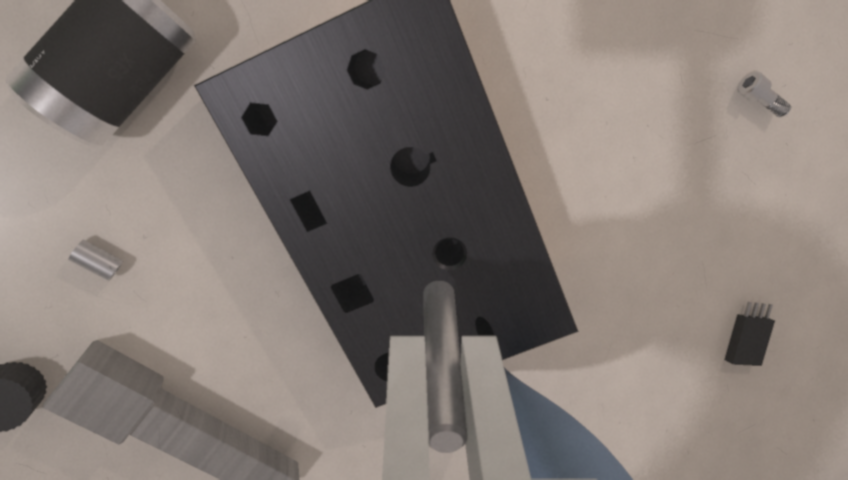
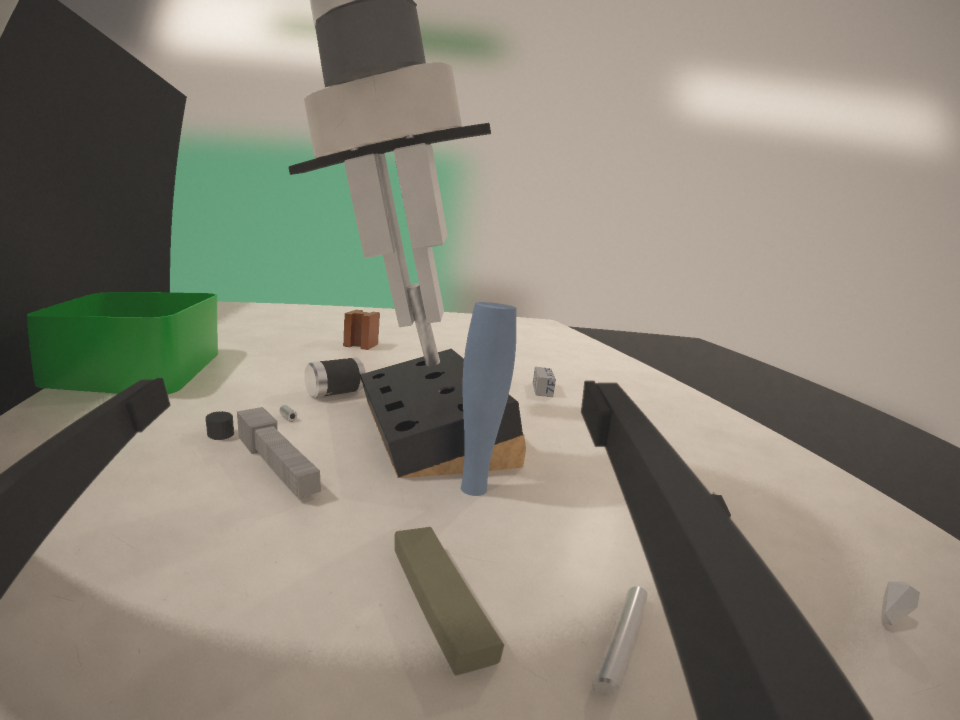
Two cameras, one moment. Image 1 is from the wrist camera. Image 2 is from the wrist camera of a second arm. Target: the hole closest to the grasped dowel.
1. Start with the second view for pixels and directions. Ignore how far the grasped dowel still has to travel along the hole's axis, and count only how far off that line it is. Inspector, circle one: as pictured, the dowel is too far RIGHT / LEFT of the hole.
Left
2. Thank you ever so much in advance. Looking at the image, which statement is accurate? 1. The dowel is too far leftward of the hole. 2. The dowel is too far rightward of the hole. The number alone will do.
1
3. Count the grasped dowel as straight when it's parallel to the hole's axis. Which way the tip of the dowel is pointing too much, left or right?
It points too much to the right.
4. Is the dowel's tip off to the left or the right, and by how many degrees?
The right, 2°
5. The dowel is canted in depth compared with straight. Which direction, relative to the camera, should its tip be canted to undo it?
Toward the camera
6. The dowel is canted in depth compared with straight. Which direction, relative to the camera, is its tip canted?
Away from the camera
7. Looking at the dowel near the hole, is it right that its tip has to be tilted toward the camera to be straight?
Yes
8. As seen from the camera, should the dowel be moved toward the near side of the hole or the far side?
far
